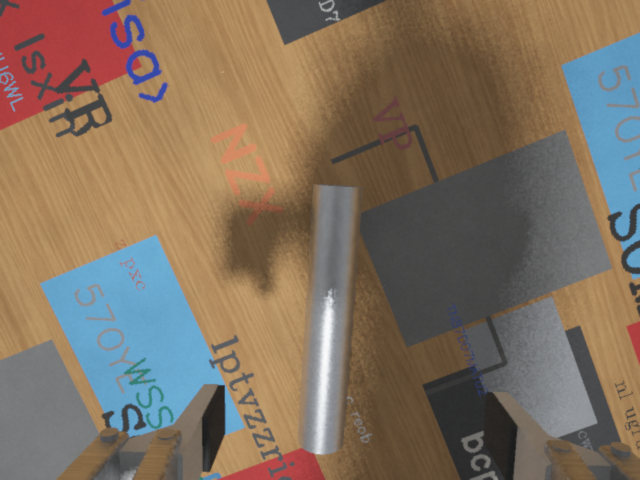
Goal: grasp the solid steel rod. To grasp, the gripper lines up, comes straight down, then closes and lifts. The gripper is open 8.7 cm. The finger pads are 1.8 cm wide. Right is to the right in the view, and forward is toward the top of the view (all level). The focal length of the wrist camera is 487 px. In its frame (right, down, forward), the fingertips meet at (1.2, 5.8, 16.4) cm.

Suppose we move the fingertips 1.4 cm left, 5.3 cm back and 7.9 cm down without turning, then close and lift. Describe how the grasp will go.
It swings in the fingers, since they grip too far from its center of mass.
